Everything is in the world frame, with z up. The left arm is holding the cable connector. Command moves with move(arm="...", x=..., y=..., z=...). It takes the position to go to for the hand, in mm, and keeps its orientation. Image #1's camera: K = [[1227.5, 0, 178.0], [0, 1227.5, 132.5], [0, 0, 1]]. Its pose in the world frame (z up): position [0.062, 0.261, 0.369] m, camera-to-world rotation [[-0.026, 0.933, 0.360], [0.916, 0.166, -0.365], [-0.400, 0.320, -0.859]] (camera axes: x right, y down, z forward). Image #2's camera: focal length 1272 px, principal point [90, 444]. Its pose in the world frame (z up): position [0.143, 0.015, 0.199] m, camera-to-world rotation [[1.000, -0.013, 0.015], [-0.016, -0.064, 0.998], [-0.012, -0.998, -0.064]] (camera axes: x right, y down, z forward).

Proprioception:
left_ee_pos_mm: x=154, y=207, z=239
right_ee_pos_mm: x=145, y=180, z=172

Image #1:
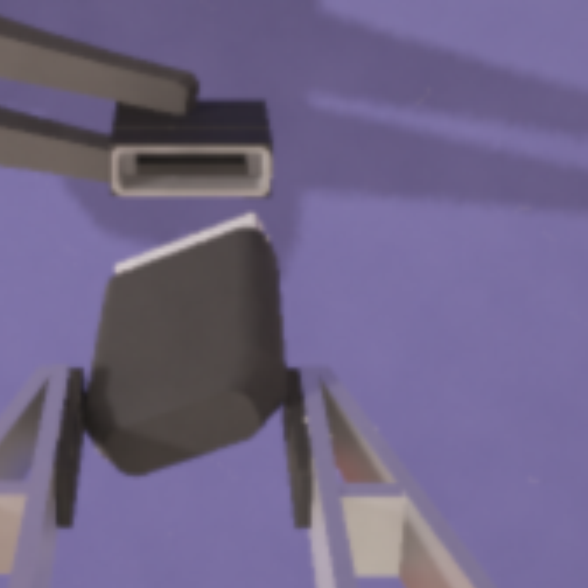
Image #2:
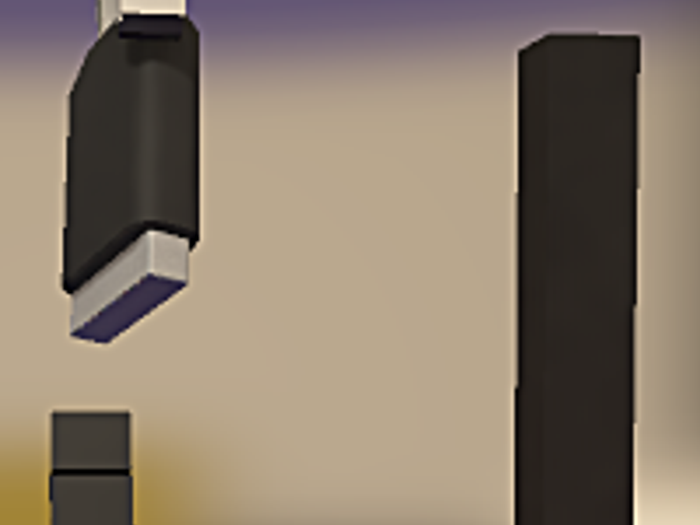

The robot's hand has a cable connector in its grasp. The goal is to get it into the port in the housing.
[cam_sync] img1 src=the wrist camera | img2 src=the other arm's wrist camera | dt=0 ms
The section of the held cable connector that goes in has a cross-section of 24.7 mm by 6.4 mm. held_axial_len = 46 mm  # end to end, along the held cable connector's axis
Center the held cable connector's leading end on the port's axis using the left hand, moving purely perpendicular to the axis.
move(arm="left", x=148, y=207, z=239)
